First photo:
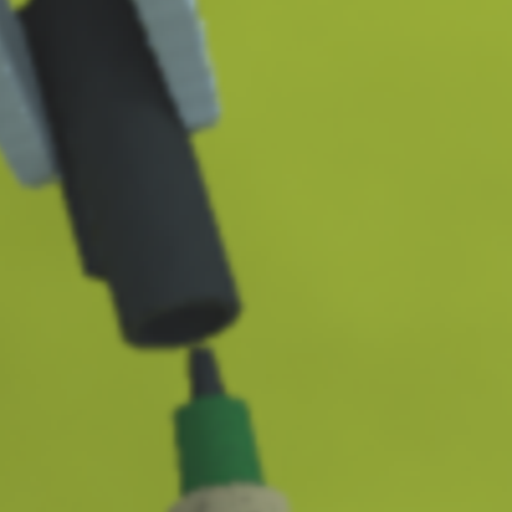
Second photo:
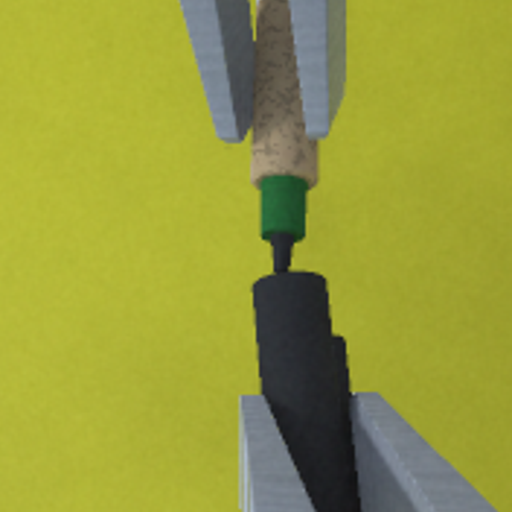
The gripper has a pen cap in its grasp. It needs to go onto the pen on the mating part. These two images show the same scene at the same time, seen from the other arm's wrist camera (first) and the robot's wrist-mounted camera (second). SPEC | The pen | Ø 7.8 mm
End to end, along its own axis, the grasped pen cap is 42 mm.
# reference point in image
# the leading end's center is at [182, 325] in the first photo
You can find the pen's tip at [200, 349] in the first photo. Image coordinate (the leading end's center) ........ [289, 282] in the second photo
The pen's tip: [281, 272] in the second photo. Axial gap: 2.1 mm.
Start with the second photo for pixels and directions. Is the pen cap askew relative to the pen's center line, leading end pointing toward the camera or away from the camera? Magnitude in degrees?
0 degrees

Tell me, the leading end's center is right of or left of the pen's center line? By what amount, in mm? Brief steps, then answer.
Leading end at [289, 282], pen at [281, 272]
Gap along the axis ≈ 2.1 mm
Pushed straight on, it lands at [289, 269]
Its miss has a component of 7.6 px right
Scale that way ≈ 6.36 px/mm
Offset = 7.6 / 6.36 = 1.2 mm
Answer: right, 1.2 mm
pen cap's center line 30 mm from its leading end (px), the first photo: [106, 62]
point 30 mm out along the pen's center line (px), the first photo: [156, 78]
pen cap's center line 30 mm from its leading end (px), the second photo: [307, 471]
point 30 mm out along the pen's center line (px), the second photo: [276, 458]
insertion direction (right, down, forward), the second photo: [0.10, -0.94, 0.33]
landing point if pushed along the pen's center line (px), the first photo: [186, 346]

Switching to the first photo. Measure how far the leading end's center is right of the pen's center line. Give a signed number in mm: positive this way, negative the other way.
-1.2
